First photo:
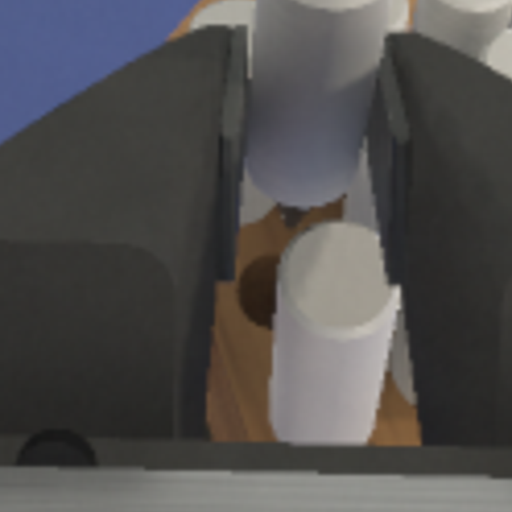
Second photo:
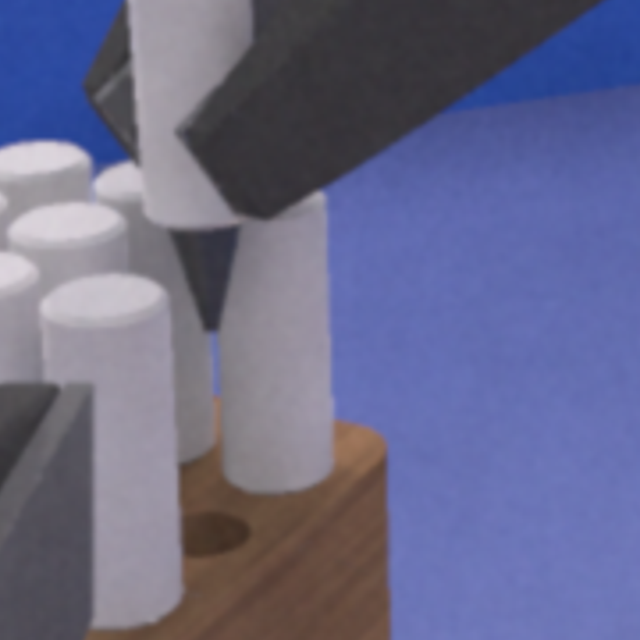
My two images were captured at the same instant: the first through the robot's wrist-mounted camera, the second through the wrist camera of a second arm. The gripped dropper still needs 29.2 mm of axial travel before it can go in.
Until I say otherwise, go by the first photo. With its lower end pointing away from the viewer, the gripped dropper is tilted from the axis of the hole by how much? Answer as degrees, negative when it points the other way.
0
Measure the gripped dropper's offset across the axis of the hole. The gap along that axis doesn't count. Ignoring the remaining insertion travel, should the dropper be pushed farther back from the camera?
Yes.
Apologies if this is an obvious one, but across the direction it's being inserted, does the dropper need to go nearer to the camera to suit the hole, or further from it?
further
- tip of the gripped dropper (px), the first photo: (291, 221)
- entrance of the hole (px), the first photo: (275, 290)
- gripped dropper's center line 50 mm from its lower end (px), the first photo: (322, 8)
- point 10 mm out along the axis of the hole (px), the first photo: (277, 260)
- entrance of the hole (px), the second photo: (204, 534)
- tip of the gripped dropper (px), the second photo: (211, 330)
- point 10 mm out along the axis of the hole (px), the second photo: (201, 469)
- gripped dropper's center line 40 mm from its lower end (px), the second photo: (193, 53)
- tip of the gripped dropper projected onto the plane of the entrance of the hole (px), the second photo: (219, 521)
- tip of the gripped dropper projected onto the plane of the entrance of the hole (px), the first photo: (284, 313)
